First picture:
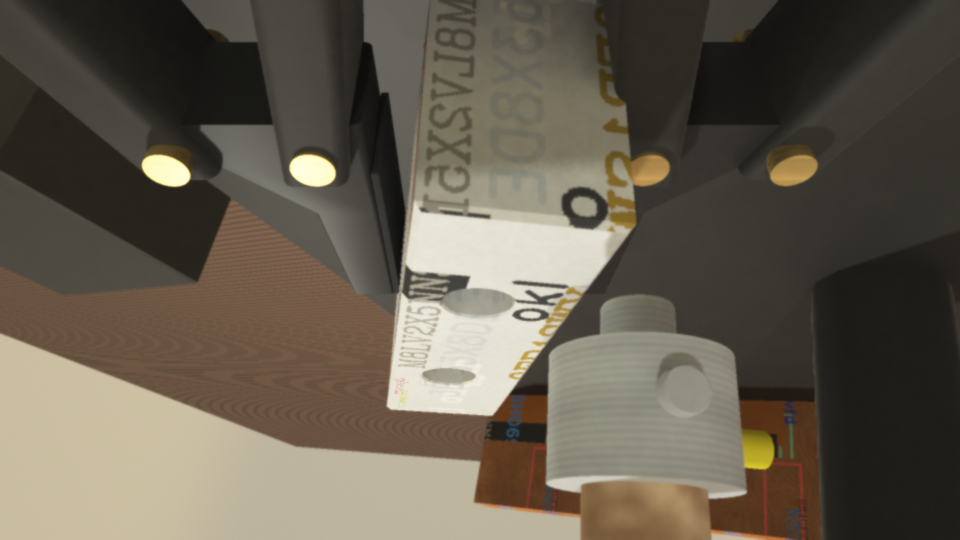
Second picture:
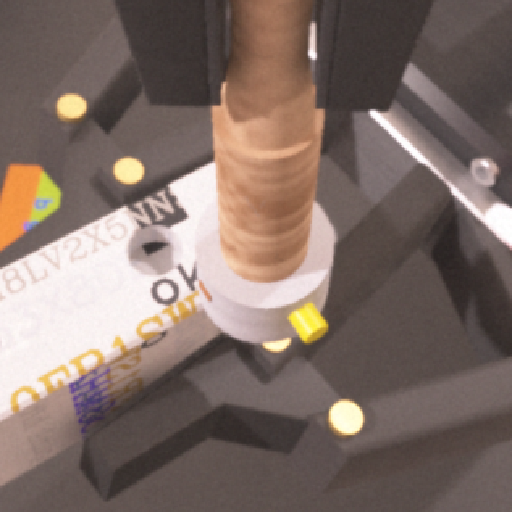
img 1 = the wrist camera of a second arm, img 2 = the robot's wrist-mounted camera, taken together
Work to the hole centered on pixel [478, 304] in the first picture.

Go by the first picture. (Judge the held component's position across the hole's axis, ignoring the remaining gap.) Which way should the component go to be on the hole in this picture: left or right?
left

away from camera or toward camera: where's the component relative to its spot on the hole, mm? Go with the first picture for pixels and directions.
toward camera, 4.3 mm

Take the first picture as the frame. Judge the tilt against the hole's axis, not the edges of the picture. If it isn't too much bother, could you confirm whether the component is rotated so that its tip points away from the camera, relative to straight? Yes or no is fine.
No

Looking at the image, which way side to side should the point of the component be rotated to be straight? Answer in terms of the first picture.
Left

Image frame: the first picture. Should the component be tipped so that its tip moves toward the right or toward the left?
Its tip should move toward the left.

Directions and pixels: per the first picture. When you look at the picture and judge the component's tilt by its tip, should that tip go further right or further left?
The tip should go further left.
